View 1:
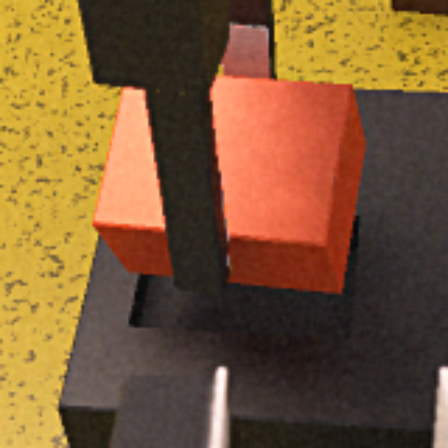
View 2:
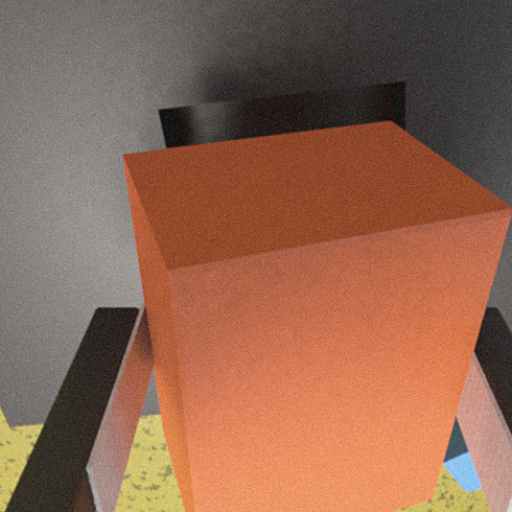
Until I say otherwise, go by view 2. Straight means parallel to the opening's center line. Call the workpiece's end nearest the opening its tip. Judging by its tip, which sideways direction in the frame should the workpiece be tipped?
Right

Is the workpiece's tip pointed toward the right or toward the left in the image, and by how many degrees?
Toward the left, 20°

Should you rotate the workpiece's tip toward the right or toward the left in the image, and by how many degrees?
Toward the right, 20°

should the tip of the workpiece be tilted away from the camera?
yes

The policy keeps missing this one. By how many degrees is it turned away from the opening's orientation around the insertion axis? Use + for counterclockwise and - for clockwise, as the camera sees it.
-6°

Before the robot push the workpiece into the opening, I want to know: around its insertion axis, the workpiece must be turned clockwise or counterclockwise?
Counterclockwise

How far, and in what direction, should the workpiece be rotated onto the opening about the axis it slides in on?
6 degrees counterclockwise

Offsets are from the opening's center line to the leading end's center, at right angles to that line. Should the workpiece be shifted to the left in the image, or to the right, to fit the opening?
It should be shifted to the right.

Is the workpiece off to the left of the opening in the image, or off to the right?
It's off to the left.
